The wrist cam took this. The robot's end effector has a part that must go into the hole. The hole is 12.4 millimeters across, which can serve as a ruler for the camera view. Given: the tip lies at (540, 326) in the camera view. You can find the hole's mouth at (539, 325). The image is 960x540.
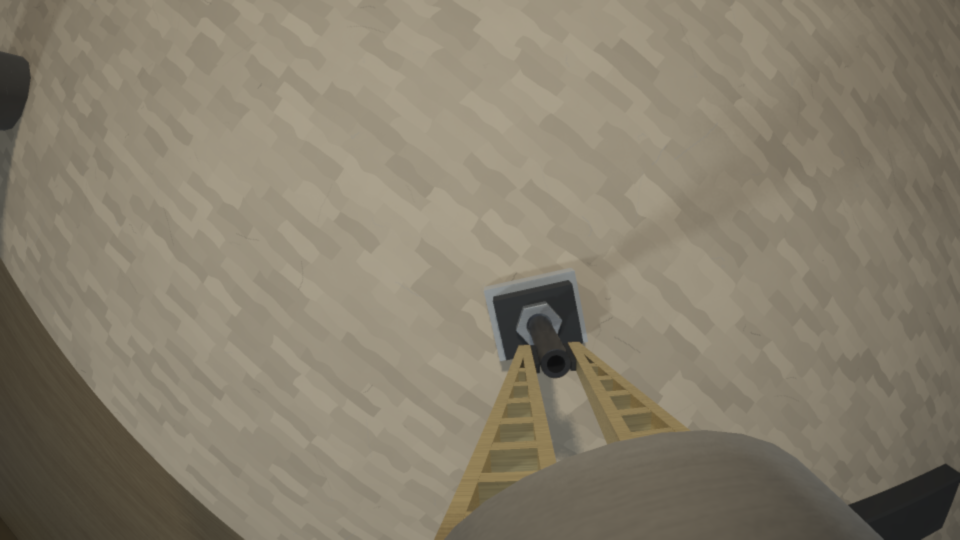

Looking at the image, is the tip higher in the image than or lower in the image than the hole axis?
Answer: Higher
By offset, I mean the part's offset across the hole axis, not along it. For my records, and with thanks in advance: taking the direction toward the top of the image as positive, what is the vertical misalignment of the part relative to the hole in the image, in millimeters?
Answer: +1.4 mm
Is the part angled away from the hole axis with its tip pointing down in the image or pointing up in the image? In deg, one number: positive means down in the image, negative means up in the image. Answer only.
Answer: 2
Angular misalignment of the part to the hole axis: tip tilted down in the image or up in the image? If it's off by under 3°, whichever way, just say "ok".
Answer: ok
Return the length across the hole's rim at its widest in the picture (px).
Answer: 26 px
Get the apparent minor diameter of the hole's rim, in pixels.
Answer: 25 px
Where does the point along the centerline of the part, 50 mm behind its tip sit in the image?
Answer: (553, 357)
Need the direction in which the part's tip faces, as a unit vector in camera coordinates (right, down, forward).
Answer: [0.03, -0.10, 0.99]
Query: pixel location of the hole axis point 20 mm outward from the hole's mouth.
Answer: (543, 337)
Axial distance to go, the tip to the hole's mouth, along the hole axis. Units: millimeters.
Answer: 7.0 mm
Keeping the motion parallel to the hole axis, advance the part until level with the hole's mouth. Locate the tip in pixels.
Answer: (538, 323)
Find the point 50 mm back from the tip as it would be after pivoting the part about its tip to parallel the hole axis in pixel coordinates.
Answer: (551, 361)
